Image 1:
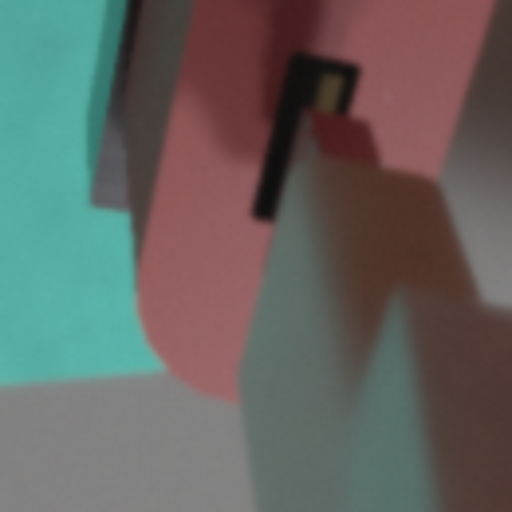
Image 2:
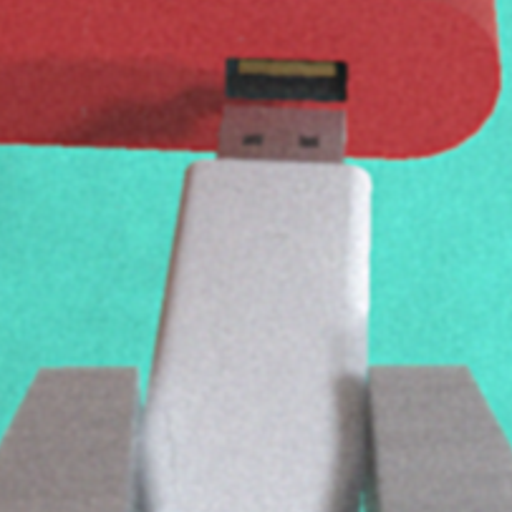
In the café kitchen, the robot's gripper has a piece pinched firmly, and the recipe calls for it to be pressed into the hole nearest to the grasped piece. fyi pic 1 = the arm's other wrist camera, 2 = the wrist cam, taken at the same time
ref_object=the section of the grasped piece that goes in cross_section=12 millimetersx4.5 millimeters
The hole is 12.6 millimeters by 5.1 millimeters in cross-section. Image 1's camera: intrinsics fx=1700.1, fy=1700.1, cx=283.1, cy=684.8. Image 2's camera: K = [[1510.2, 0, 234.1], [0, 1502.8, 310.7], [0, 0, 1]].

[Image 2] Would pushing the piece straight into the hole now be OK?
Yes. It's lined up and straight, so push it straight in.
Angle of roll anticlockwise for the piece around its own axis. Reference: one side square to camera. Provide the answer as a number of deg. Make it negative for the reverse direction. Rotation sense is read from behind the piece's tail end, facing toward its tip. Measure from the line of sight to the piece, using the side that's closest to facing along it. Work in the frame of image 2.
4
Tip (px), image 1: (314, 197)
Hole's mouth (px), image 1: (304, 144)
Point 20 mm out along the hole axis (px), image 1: (339, 288)
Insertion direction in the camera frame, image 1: [-0.10, -0.67, 0.73]
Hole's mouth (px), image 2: (286, 80)
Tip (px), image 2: (284, 125)
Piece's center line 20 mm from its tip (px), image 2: (271, 256)
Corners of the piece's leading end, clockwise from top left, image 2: (222, 104), (346, 108), (344, 146), (223, 141)
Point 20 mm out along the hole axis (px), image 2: (274, 200)
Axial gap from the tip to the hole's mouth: 0.0078 m
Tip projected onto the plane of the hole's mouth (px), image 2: (288, 81)
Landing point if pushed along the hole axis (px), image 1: (301, 146)
